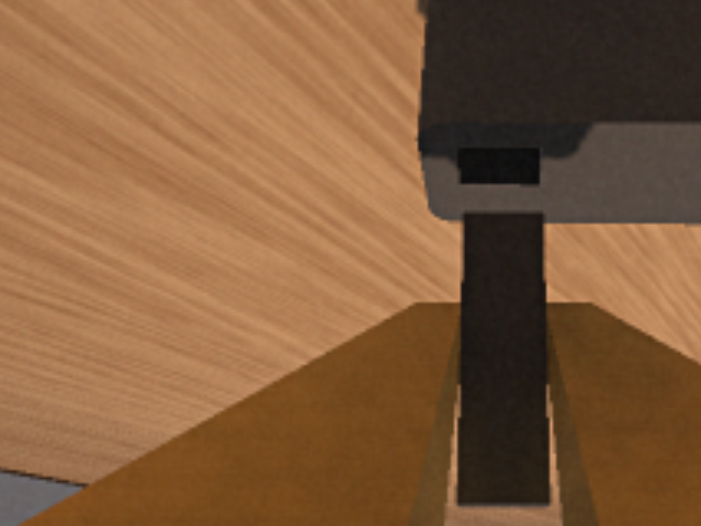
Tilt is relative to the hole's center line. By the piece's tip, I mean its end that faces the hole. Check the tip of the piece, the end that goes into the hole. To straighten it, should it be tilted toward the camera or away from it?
Away from it
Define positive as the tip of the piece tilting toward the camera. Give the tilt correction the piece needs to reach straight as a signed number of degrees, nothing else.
-4
